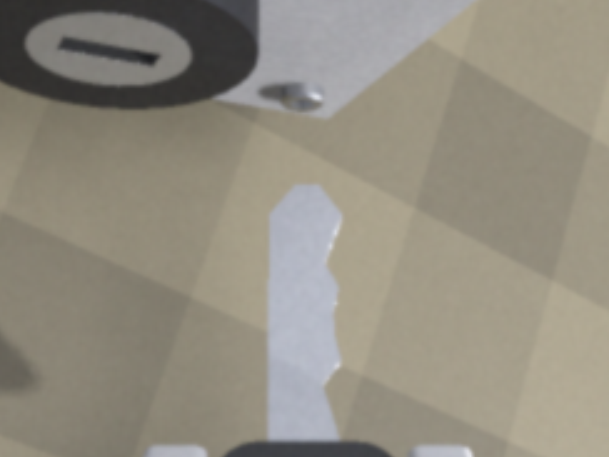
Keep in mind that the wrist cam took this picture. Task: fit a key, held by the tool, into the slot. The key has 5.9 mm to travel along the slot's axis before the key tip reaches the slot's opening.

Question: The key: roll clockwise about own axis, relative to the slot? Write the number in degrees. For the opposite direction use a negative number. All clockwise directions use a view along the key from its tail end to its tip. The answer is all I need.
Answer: -24.4
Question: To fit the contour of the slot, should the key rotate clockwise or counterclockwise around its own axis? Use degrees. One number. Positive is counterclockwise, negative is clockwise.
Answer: -24.4
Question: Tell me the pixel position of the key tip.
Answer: (307, 187)
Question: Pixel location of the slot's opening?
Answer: (109, 51)
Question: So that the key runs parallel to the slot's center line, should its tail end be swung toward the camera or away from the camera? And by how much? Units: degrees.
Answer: 0.0 deg
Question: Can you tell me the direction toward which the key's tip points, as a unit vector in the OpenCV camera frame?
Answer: [0.00, -0.99, 0.11]
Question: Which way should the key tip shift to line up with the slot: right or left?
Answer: left
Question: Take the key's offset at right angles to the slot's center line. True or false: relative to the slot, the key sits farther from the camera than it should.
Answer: True
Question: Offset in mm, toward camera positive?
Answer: -16 mm
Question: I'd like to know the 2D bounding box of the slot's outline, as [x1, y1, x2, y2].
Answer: [56, 35, 161, 66]
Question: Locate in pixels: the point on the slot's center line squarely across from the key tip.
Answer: (108, 120)
